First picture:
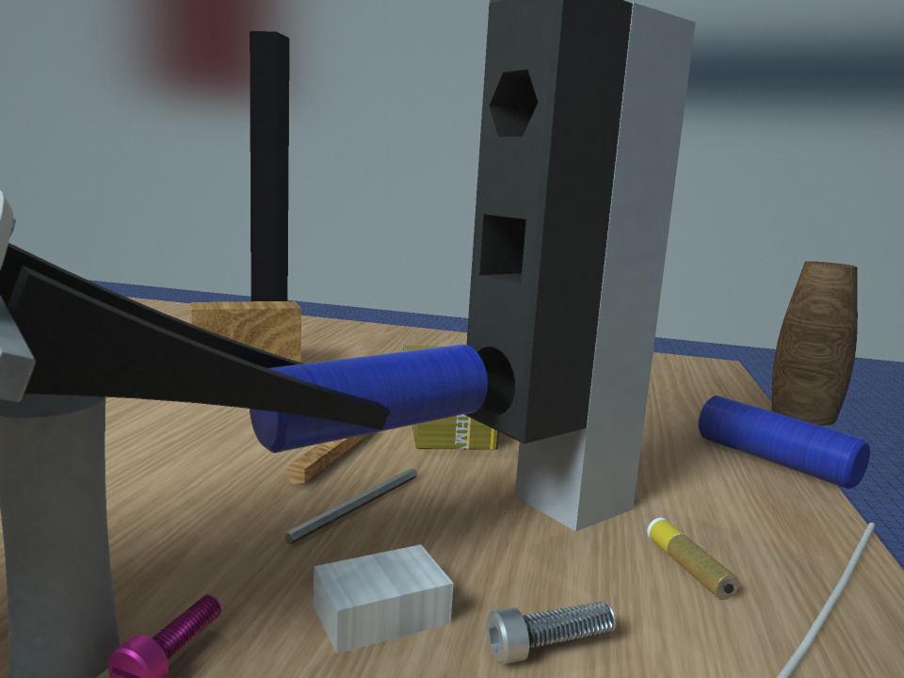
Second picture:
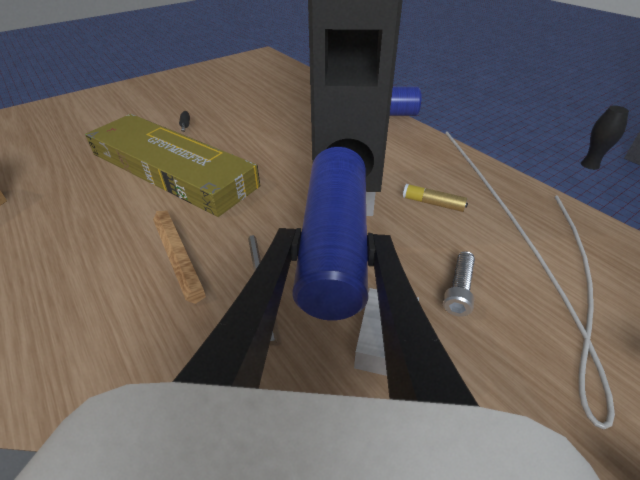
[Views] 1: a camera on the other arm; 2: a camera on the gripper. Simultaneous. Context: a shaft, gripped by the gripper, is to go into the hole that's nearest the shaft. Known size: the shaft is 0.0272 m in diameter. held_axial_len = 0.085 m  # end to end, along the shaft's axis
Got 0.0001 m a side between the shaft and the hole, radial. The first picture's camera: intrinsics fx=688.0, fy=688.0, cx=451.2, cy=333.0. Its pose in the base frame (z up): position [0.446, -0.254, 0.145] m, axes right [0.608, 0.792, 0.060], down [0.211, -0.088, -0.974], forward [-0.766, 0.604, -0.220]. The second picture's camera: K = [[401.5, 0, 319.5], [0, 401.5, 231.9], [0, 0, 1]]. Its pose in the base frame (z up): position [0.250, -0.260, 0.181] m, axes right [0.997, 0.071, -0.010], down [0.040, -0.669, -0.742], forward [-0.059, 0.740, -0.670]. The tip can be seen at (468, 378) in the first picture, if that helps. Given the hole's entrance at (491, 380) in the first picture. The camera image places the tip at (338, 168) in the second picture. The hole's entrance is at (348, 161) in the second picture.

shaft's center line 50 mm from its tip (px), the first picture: (358, 396)
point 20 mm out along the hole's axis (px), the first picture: (451, 387)
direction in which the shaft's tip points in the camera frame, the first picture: [0.79, -0.09, 0.60]
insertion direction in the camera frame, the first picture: [0.79, -0.09, 0.60]
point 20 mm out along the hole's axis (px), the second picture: (347, 184)
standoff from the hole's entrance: 8 mm
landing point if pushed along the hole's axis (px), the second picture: (339, 160)
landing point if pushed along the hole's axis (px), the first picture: (484, 375)

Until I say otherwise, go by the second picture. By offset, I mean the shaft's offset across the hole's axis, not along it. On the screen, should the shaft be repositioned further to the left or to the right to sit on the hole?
It should be repositioned further to the right.

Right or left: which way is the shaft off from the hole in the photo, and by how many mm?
Left, 5 mm

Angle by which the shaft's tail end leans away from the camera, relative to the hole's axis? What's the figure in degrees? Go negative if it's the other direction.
0

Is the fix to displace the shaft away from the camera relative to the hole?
Yes

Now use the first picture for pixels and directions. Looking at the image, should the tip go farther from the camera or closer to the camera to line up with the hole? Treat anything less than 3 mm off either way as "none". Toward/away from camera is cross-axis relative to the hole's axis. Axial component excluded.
closer

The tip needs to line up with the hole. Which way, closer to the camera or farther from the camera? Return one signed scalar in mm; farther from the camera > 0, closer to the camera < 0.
-4
